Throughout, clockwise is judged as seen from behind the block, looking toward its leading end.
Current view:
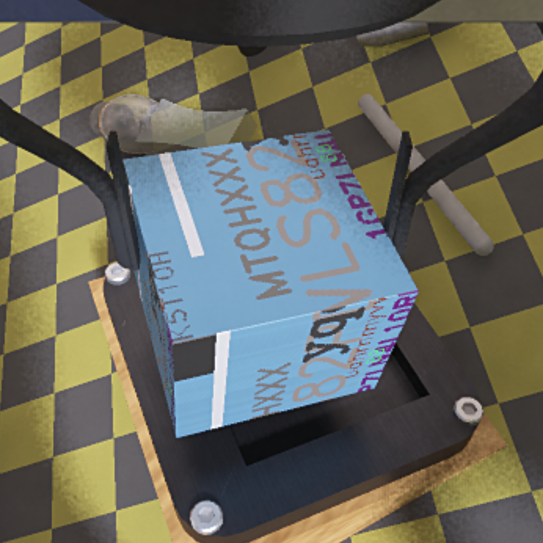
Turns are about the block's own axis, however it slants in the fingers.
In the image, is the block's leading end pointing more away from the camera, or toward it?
away
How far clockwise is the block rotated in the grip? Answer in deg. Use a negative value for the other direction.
-17
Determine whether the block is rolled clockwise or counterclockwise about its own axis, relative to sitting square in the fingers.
counterclockwise
